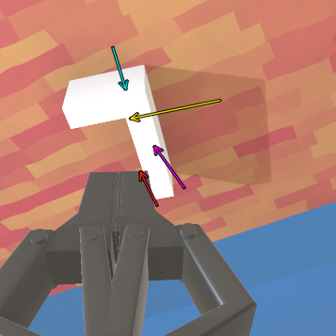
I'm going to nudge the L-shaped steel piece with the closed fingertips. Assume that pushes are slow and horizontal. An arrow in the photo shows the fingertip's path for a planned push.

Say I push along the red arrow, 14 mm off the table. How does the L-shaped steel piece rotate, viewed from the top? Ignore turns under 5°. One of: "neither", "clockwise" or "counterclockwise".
neither
